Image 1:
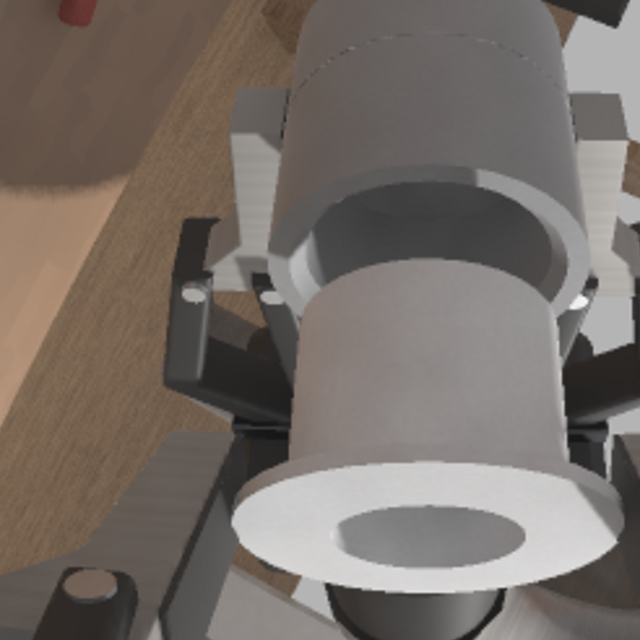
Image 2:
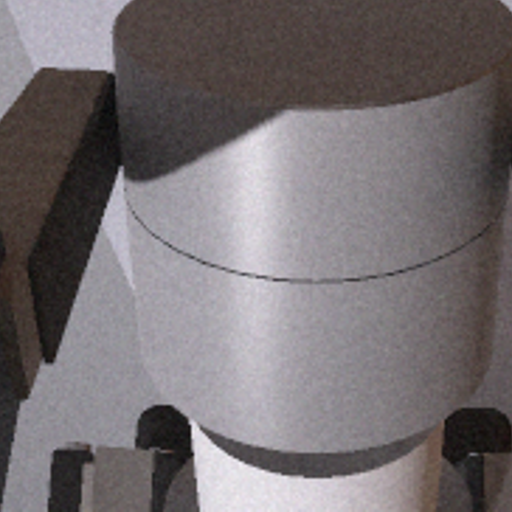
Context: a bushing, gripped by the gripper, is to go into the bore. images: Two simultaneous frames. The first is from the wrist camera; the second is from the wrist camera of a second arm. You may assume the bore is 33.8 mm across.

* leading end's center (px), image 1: (428, 334)
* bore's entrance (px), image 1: (428, 272)
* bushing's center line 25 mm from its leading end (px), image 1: (428, 515)
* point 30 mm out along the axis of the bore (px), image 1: (428, 478)
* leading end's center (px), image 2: (317, 388)
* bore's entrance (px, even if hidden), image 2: (316, 332)
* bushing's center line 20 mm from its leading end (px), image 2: (317, 488)
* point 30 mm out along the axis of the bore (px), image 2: (317, 489)
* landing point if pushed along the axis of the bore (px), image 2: (316, 332)
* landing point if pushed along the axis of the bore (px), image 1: (428, 272)
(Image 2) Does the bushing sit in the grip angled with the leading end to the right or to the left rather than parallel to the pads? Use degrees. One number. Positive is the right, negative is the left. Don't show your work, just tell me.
0
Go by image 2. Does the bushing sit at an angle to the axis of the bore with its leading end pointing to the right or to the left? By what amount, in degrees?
0°
